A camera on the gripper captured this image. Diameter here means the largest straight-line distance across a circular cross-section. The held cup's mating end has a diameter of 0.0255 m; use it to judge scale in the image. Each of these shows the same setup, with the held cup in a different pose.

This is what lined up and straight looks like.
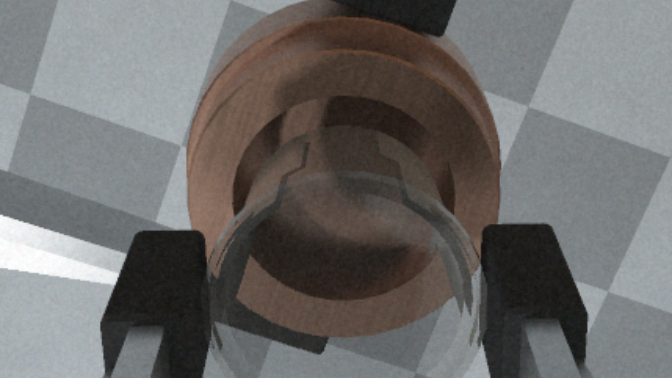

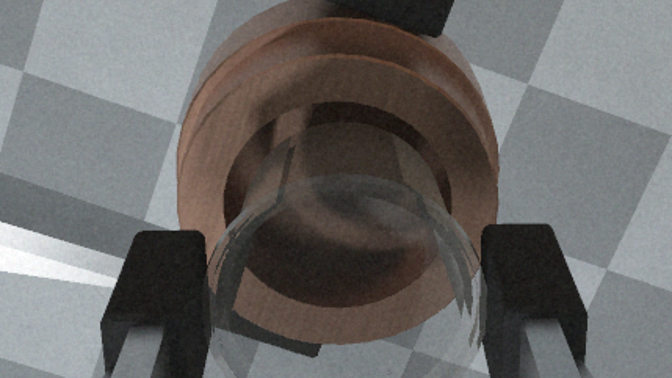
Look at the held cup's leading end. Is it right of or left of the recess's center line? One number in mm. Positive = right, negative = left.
0.8
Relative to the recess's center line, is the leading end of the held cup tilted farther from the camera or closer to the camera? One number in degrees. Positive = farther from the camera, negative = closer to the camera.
0.0
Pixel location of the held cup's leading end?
(343, 212)
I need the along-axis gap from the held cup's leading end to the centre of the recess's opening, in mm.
1.0 mm

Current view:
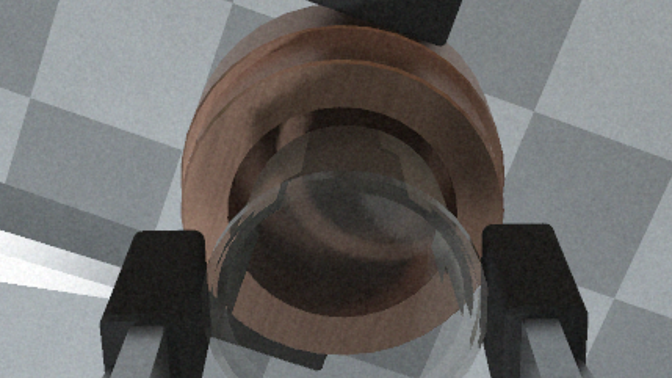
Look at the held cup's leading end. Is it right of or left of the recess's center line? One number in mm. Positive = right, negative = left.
0.6
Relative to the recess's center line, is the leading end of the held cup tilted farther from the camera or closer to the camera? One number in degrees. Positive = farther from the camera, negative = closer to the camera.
0.0
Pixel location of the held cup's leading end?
(346, 216)
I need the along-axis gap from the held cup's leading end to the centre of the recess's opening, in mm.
0.2 mm
